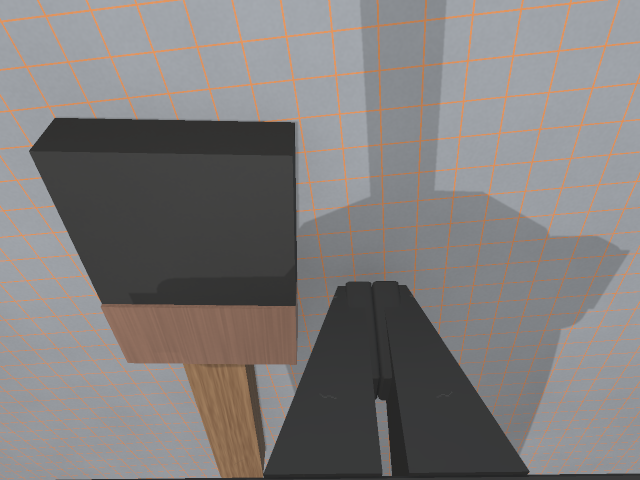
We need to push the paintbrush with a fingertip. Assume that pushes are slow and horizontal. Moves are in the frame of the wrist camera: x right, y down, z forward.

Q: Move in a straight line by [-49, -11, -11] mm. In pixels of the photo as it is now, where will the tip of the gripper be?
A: [172, 254]

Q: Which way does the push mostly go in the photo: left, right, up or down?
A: left

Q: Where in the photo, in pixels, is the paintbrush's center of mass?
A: [214, 336]

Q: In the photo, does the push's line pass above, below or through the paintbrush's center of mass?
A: Above it

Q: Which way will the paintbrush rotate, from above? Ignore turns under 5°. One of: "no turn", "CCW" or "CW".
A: CCW

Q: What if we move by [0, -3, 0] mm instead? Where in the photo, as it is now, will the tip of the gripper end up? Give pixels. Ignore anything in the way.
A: [370, 284]
